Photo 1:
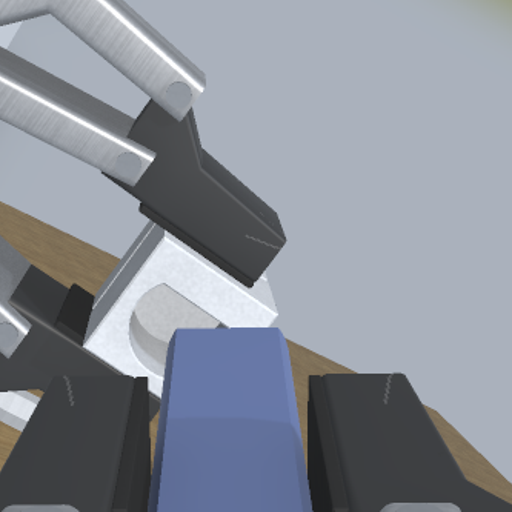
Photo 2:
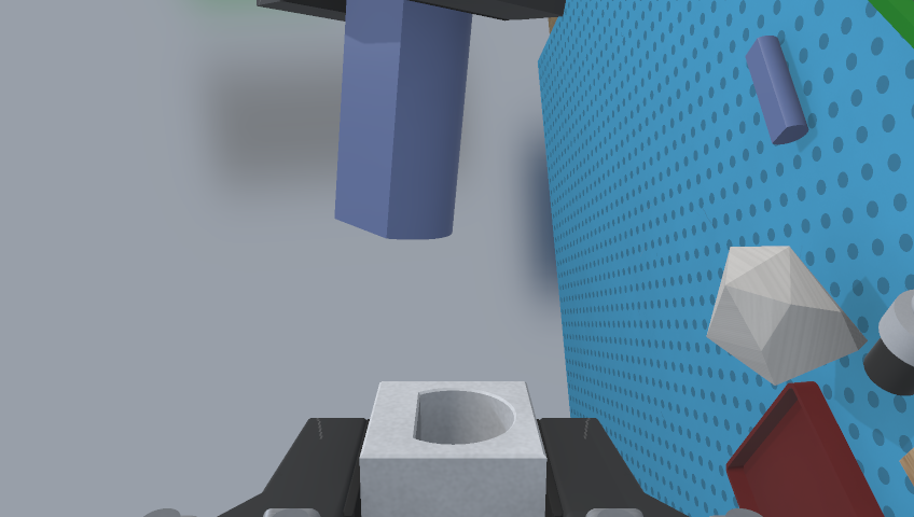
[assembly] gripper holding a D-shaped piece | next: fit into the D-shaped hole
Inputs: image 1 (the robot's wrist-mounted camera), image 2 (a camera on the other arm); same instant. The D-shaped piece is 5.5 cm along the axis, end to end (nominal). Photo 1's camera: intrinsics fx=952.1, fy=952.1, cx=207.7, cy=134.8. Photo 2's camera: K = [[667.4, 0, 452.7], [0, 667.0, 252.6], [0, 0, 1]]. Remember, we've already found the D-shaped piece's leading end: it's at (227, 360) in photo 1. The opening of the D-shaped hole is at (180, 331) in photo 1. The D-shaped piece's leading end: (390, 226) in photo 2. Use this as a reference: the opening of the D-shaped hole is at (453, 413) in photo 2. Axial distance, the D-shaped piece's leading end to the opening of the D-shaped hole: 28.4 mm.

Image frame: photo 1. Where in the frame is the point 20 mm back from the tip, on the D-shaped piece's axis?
(228, 433)

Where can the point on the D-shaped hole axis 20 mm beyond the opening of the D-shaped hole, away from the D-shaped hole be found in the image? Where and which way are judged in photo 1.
(181, 378)

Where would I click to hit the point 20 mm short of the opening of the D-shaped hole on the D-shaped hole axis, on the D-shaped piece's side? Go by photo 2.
(453, 286)

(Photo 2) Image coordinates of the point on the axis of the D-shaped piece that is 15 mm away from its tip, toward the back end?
(397, 122)

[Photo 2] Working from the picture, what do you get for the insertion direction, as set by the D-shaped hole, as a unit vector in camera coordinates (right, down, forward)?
[0.00, 0.98, 0.21]

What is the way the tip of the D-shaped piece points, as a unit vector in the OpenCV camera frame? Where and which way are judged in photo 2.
[-0.09, 0.97, 0.21]

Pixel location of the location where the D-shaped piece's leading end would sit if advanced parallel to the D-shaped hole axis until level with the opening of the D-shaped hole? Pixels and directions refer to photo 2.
(393, 408)

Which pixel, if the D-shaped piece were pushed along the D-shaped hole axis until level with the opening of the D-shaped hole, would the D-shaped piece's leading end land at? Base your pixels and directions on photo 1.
(218, 297)

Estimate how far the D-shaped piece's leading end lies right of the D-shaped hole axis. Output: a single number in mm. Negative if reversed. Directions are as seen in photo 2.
-9.0

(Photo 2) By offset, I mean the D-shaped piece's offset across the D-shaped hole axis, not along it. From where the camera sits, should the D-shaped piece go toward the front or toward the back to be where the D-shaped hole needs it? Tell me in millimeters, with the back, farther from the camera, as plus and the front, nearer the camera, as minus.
-2.2 mm

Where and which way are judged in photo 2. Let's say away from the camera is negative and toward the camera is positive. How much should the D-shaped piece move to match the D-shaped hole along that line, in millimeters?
+2.2 mm

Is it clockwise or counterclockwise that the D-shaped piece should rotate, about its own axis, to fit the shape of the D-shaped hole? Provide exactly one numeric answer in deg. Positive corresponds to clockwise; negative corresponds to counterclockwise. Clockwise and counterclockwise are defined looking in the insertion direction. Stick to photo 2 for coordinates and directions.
37

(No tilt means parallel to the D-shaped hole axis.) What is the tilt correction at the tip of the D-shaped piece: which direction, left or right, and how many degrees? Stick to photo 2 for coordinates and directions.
Right, 5°

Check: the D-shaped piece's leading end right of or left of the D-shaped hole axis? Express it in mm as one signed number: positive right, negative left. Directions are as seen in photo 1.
7.2
